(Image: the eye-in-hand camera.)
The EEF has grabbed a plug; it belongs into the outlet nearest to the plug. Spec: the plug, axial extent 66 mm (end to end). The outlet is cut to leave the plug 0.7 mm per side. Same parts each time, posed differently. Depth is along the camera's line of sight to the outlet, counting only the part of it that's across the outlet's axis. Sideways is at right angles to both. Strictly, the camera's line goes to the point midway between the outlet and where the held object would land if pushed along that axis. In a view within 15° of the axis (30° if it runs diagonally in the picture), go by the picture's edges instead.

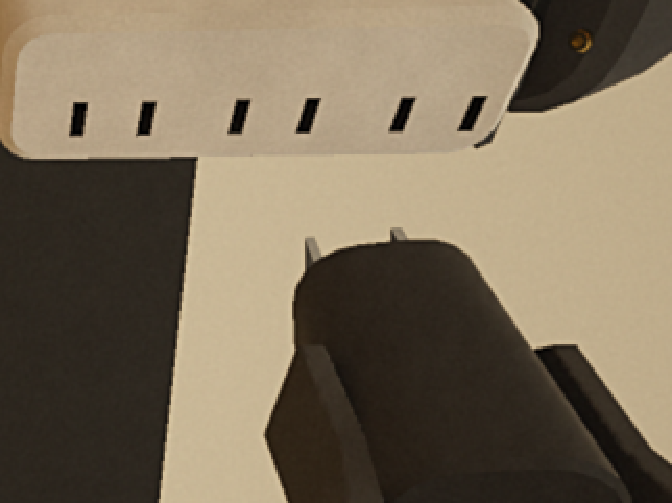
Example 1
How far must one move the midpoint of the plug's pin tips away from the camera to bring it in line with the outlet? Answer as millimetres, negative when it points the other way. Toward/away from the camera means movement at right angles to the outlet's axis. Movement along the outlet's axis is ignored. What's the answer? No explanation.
-5
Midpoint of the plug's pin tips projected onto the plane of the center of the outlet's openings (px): [287, 131]

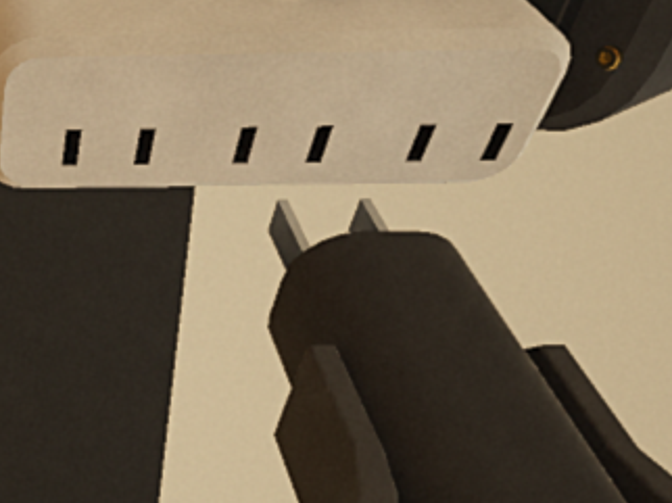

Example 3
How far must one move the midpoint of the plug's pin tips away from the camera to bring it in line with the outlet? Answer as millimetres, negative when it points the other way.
0
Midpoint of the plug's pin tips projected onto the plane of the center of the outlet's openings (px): [281, 145]

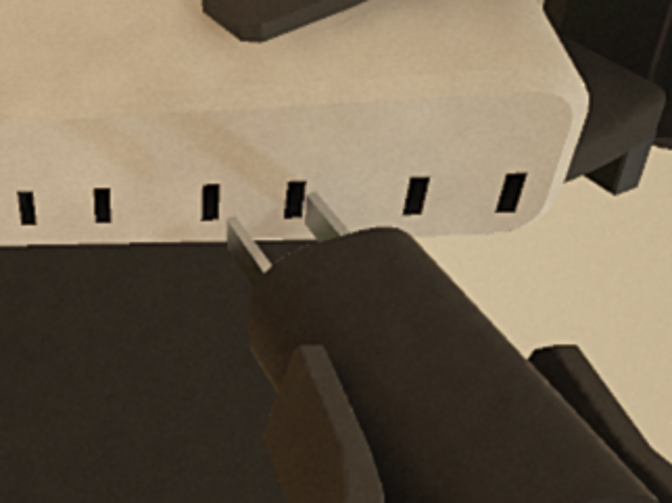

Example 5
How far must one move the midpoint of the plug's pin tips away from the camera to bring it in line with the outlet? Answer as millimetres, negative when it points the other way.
-1
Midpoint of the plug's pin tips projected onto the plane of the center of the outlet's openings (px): [267, 206]

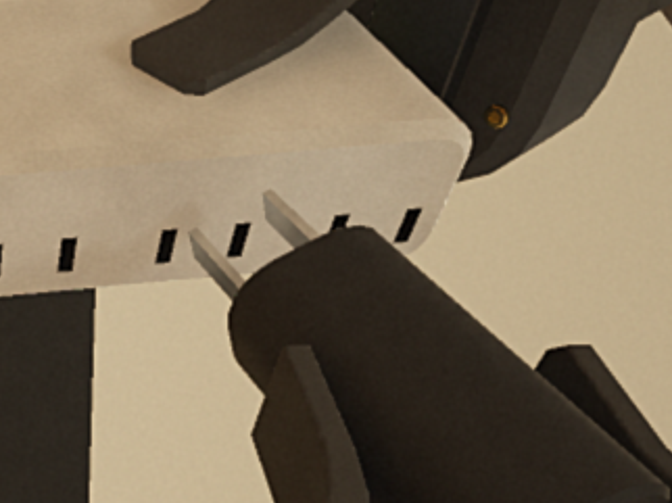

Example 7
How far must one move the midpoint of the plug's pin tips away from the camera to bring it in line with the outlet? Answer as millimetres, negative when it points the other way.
9
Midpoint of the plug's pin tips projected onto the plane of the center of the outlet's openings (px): [213, 194]

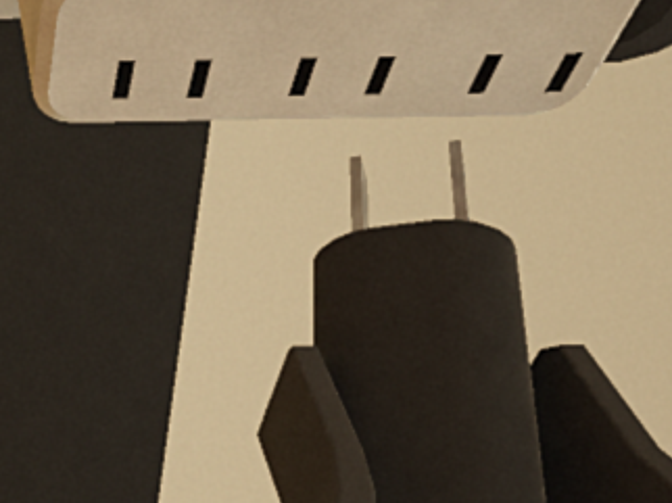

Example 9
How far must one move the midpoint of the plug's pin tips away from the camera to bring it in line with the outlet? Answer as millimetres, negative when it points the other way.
1
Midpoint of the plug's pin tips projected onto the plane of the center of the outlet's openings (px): [350, 64]

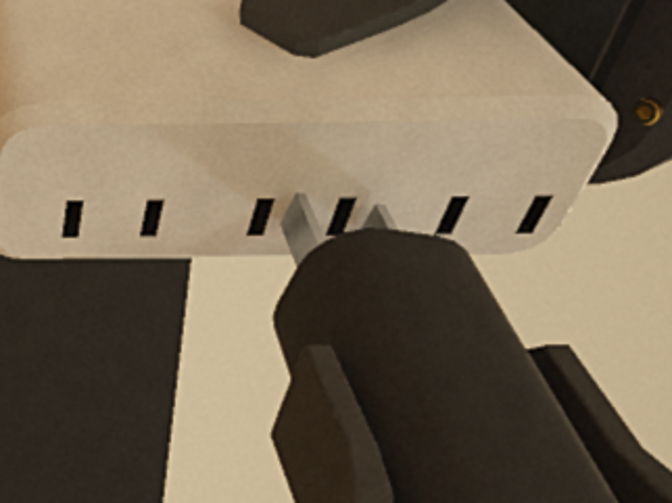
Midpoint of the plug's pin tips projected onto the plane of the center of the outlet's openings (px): [329, 211]

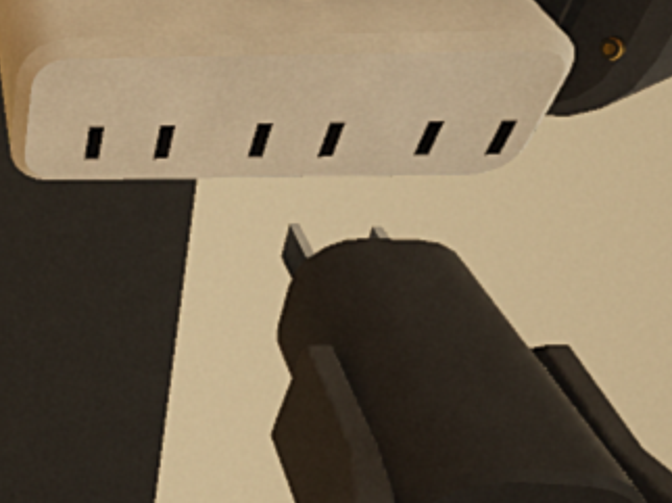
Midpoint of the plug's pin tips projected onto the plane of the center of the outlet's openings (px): [283, 141]

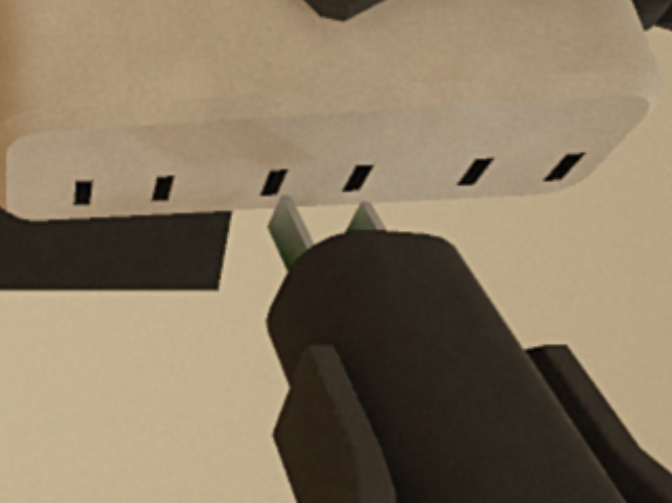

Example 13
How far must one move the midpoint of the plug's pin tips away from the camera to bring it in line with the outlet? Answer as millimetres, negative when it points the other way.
-2
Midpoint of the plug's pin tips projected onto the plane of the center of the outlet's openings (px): [311, 187]
